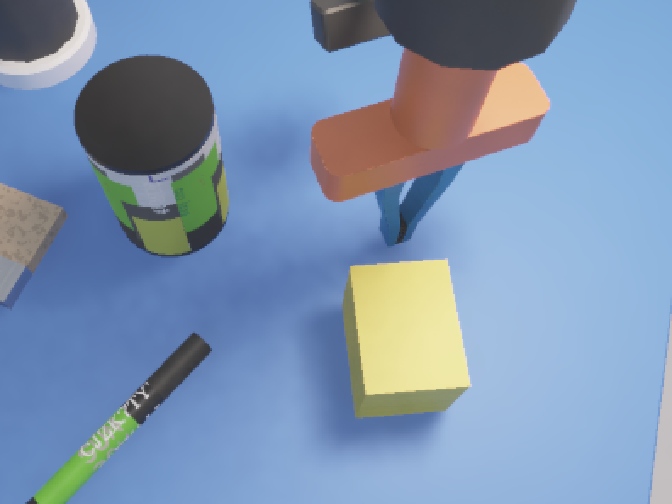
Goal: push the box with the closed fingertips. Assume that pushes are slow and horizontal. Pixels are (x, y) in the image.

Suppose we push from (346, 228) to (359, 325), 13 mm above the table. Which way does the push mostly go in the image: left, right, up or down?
down

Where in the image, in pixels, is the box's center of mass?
(399, 341)

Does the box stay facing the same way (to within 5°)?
No
